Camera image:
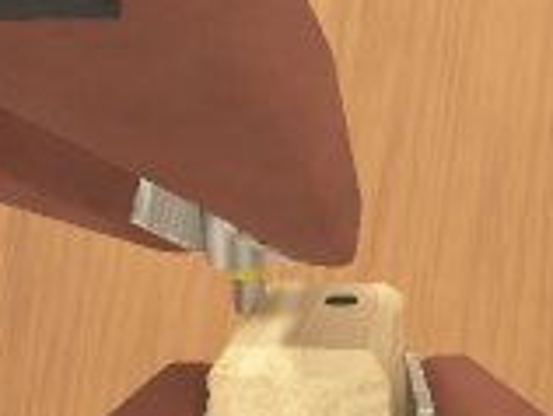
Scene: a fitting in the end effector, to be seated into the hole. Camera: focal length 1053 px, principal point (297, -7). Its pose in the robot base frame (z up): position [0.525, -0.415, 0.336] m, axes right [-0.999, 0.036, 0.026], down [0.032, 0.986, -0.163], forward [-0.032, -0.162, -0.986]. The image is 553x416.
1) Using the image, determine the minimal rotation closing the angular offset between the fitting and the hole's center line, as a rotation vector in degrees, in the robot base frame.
[8, -1, -4]
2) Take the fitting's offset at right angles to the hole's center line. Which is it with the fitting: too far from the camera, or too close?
Too close to the camera, 3 mm.
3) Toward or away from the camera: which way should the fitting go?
Away from the camera
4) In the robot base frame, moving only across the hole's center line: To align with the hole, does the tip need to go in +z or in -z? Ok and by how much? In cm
-z, 0.3 cm
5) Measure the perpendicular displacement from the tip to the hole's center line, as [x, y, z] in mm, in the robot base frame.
[-11.6, -0.5, -2.9]
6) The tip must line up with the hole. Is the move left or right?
right
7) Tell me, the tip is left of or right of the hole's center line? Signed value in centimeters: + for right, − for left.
-1.2
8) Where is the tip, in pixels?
(250, 308)
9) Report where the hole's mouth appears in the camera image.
(341, 300)
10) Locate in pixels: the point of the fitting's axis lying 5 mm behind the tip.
(246, 270)
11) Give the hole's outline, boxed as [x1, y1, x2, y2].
[324, 295, 359, 306]
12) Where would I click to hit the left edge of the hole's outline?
(324, 301)
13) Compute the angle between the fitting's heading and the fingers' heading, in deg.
55.0°
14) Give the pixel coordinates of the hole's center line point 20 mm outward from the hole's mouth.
(337, 143)
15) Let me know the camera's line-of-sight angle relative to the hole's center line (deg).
72.4°
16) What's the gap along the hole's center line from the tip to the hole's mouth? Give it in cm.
0.0 cm
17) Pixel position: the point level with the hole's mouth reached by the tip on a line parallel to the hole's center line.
(250, 311)
